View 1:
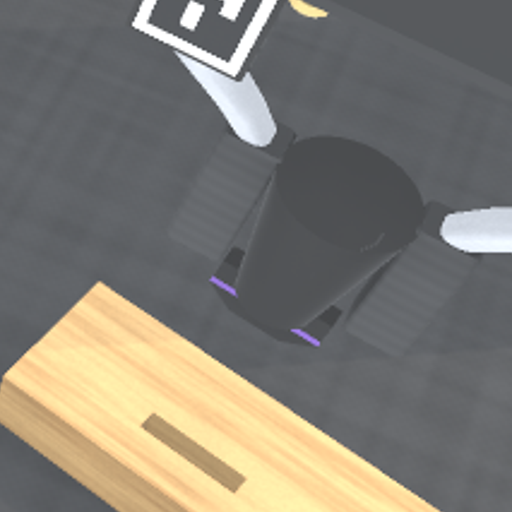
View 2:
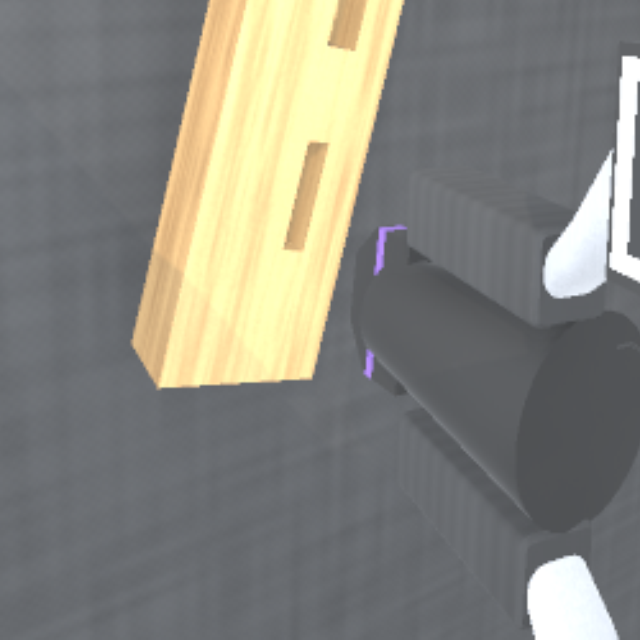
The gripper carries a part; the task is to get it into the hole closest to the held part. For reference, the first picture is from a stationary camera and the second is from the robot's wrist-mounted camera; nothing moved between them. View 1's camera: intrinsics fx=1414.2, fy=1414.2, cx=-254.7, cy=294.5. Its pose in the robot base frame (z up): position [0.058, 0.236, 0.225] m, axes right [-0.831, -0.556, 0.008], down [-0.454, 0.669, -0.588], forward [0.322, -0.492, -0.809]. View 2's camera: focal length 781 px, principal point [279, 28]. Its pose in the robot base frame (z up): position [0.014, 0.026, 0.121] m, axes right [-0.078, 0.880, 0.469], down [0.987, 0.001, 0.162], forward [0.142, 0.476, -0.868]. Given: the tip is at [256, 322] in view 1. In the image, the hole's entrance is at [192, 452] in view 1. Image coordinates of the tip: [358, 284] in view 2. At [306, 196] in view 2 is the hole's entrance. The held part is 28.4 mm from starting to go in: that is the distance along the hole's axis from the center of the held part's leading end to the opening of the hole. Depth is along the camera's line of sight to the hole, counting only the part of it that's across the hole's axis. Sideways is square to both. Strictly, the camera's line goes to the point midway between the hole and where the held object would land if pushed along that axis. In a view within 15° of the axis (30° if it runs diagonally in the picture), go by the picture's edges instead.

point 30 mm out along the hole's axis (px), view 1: [244, 355]
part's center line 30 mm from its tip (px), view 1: [333, 215]
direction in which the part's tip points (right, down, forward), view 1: [-0.05, 0.52, 0.85]
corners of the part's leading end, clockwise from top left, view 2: [356, 252], [367, 250], [360, 316], [350, 318]
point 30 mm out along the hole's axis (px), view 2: [417, 274]
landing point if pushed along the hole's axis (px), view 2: [261, 206]
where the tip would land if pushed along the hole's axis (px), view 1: [207, 415]

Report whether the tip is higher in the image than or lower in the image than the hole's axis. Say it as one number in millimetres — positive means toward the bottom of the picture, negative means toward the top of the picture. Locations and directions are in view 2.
5.7

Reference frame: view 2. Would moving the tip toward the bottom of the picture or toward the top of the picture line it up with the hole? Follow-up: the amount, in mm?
up, 5.7 mm

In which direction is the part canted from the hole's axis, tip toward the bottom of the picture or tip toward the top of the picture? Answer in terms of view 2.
down

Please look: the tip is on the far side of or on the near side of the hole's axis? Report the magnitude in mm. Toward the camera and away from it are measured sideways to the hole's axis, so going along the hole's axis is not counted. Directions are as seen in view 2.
near side, 6.2 mm

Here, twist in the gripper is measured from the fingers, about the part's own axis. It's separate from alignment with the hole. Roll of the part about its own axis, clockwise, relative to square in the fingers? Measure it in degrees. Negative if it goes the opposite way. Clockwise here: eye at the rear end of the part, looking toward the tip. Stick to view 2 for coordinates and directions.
5

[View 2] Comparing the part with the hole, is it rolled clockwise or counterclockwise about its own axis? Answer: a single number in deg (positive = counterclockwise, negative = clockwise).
6

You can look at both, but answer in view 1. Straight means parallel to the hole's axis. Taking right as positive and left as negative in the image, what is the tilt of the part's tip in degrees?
-5°

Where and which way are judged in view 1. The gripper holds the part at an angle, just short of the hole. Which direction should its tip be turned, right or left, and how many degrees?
Right, 5 degrees
